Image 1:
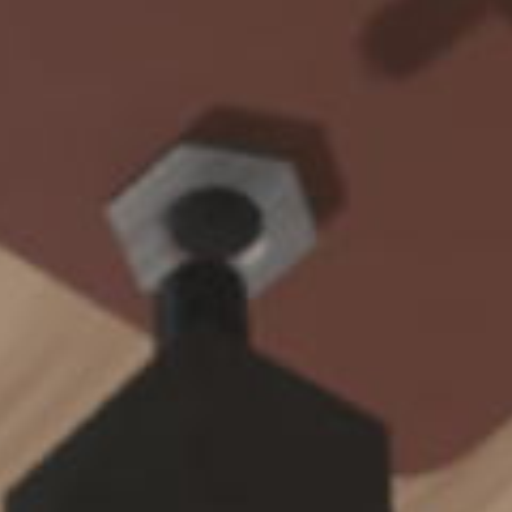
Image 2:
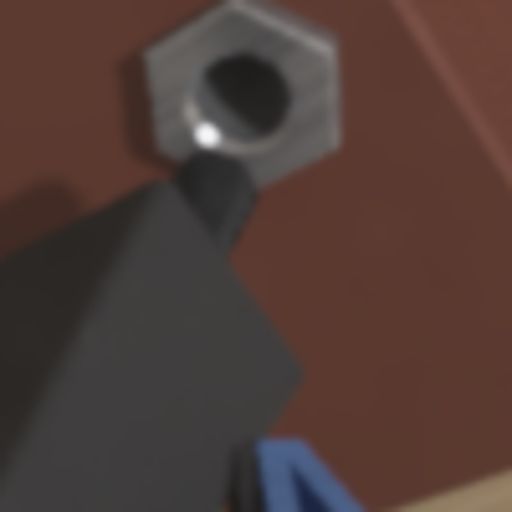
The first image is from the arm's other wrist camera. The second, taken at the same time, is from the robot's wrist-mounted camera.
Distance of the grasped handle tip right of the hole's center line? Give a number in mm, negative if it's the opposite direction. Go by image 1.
-0.4
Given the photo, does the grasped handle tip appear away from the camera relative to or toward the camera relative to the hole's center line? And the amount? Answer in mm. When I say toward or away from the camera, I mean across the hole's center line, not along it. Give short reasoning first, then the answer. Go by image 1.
Image 1: tip at (200, 290), hole at (215, 229)
Image 2: tip at (217, 186), hole at (240, 104)
Let g be the gap along the axis, d the offset away from image 1's camera, and s the offset to the right in image 1
s ≈ -0.4 mm
In image 1 it looks 5.6 mm out along the axis: 0.6 g + 0.8 d = 5.6
In image 2 it looks 7.3 mm out along the axis: 0.53 g - 0.85 d - 0.05 s = 7.3
Solving: g = 11.3 mm, d = -1.5 mm
=> 1.5 mm toward
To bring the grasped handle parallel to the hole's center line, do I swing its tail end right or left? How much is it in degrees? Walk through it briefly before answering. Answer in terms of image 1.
Tip at (200, 290)
20 mm back along its center line: (205, 453)
If it were straight, that would be at (173, 457)
The difference has a component of 31.4 px right
At about 13.67 px/mm, that's 31.4 / 13.67 = 2.3 mm
Its tail end leans asin(2.3 / 20) = 7° that way, so its tip points left
=> 7° left
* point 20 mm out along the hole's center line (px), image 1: (193, 370)
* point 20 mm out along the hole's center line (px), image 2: (199, 226)
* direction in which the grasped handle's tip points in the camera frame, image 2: [0.36, -0.69, 0.63]
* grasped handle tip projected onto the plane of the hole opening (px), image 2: (239, 118)
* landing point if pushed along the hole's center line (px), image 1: (213, 216)
